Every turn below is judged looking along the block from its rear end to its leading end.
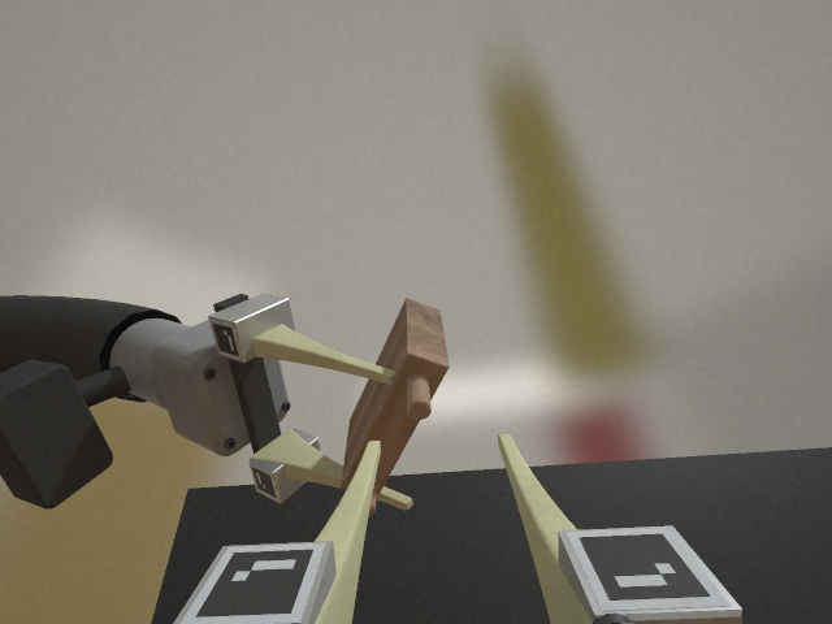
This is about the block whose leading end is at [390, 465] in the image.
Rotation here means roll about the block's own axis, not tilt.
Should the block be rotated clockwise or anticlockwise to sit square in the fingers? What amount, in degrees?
clockwise, 29°

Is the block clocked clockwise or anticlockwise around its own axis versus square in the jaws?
anticlockwise
